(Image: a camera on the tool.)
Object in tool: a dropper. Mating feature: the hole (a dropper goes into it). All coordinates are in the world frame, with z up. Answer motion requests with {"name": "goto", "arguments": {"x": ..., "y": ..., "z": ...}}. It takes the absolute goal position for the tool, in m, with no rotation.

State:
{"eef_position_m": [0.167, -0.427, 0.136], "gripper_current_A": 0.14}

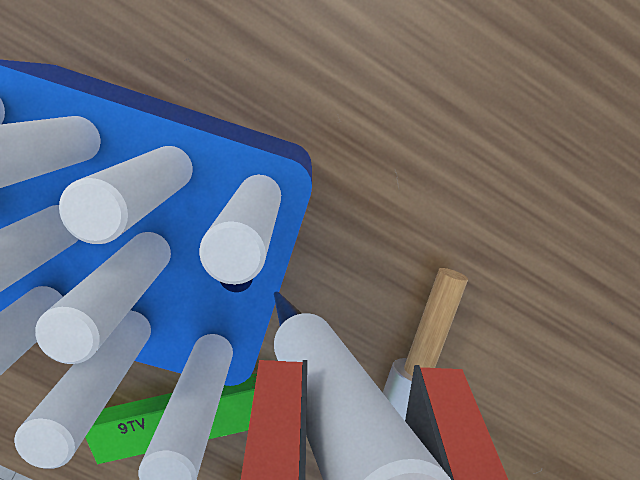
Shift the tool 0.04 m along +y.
{"name": "goto", "arguments": {"x": 0.167, "y": -0.387, "z": 0.136}}
